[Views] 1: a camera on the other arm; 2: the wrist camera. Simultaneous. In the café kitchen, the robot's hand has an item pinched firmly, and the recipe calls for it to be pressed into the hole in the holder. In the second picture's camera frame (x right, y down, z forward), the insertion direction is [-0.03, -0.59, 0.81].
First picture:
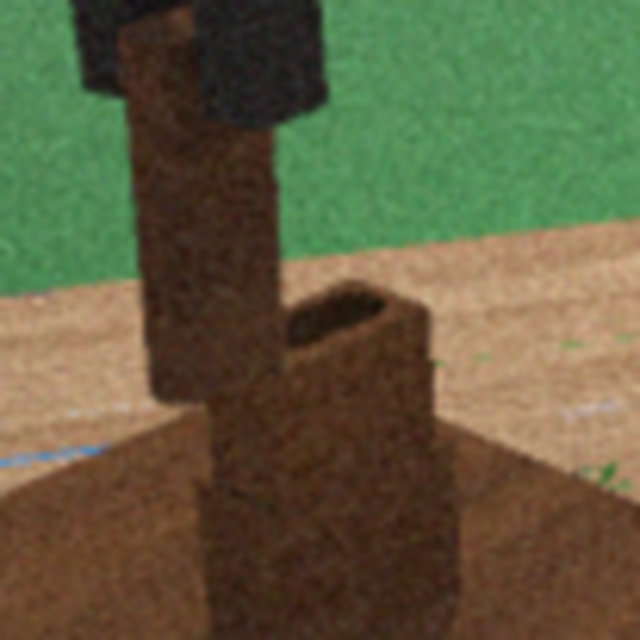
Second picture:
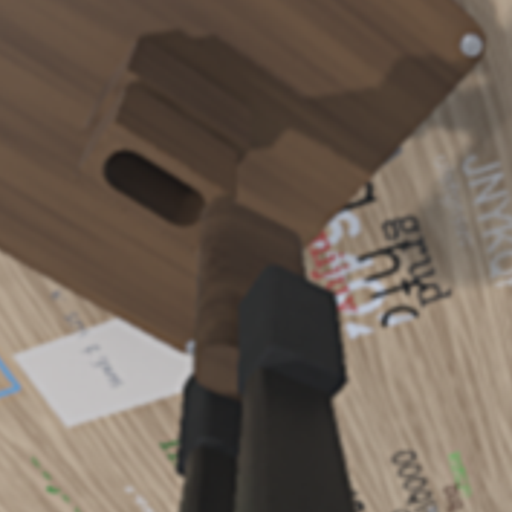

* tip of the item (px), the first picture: (218, 372)
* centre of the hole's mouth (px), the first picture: (317, 321)
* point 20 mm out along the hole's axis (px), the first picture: (307, 188)
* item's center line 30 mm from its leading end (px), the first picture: (204, 161)
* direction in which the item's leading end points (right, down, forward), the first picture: [-0.03, 0.84, 0.54]
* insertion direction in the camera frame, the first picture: [0.00, 0.85, 0.52]
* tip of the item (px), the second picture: (252, 231)
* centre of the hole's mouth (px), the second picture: (154, 189)
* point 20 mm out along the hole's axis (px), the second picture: (144, 241)
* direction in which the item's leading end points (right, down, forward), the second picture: [-0.05, -0.56, 0.83]
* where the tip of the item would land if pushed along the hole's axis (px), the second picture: (252, 228)
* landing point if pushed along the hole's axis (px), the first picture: (219, 380)
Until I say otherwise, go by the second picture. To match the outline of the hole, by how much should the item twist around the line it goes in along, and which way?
Clockwise, 7°.
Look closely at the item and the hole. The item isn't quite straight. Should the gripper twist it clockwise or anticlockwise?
clockwise
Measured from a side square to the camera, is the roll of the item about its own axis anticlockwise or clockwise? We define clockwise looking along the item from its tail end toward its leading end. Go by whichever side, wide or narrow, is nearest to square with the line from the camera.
clockwise
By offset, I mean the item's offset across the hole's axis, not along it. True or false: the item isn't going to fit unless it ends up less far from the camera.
True
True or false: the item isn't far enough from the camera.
False
